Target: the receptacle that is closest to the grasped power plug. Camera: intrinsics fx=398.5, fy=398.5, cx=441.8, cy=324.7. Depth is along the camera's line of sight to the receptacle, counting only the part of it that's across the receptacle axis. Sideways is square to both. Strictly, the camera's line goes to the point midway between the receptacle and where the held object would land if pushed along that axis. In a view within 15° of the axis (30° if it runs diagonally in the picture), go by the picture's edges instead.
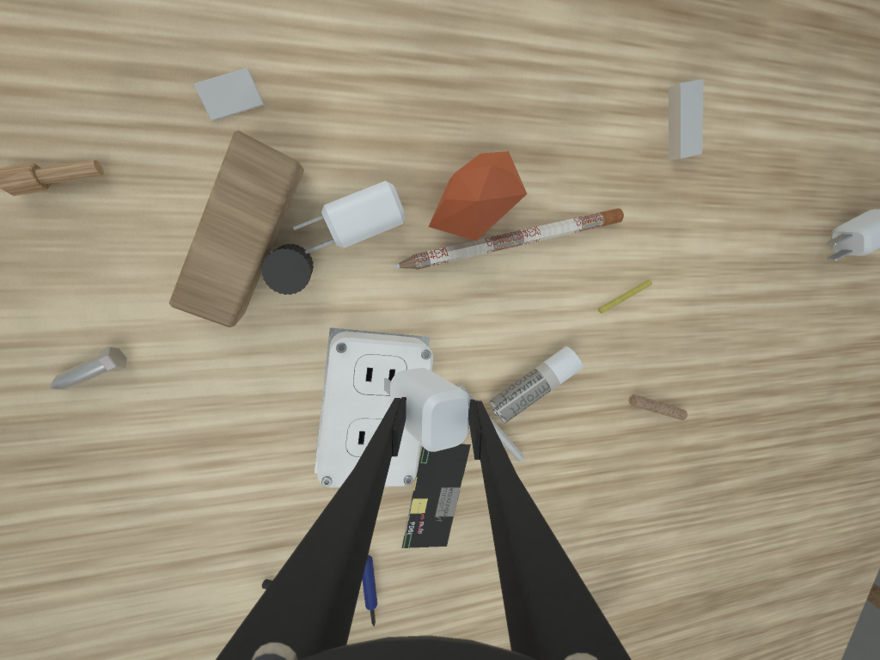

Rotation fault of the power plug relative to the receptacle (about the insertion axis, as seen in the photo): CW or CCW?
CCW

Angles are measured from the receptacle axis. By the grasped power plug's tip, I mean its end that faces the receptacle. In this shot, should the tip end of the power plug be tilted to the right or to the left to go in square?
It should be tilted to the right.

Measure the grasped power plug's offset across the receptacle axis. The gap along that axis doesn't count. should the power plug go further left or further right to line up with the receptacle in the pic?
further left

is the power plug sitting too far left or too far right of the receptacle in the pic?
too far right

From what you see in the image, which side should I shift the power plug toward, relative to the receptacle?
The left

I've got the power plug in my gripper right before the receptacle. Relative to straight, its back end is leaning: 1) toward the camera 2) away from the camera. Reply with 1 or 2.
2
